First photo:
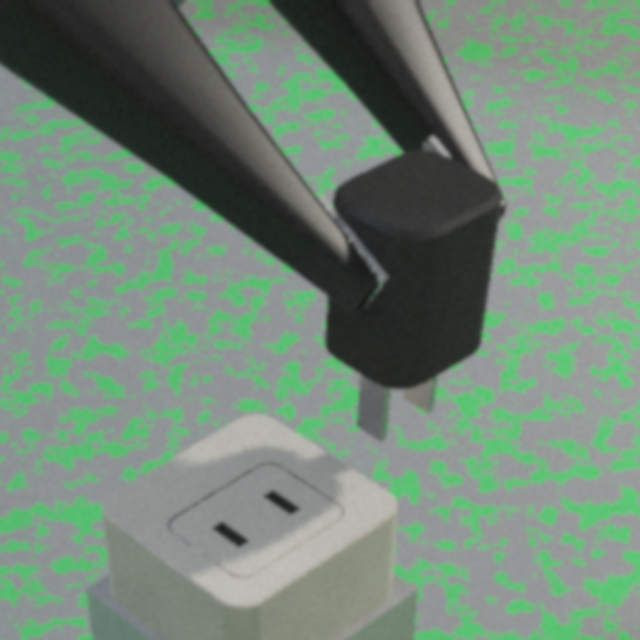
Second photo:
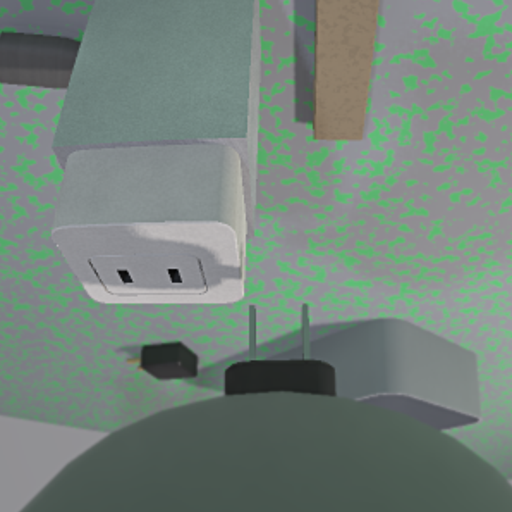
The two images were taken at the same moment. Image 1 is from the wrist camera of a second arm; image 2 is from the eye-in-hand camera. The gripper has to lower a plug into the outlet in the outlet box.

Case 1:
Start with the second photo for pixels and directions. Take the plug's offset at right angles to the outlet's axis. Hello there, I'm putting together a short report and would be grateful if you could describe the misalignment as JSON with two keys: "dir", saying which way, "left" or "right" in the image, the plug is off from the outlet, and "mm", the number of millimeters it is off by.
{"dir": "right", "mm": 32}
